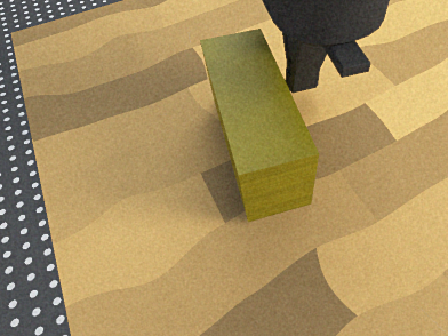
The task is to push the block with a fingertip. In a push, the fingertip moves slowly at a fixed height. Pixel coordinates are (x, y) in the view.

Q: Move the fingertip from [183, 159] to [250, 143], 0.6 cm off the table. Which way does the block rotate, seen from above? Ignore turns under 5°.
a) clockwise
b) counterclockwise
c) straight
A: c
